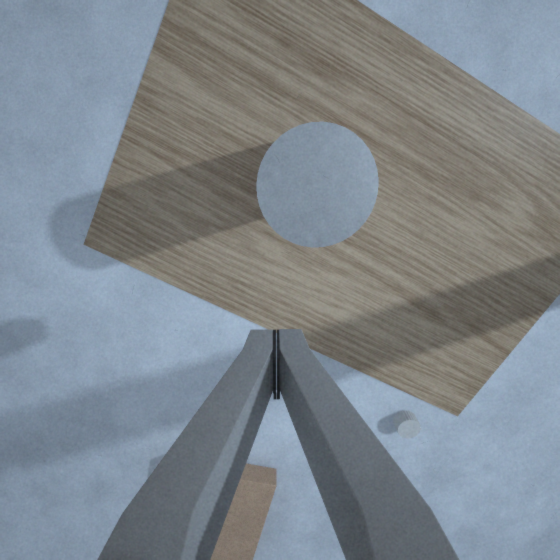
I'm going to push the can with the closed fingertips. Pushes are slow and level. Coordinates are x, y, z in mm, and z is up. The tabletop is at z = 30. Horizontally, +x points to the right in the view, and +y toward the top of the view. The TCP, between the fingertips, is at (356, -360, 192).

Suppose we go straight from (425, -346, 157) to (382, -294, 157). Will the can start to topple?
Yes
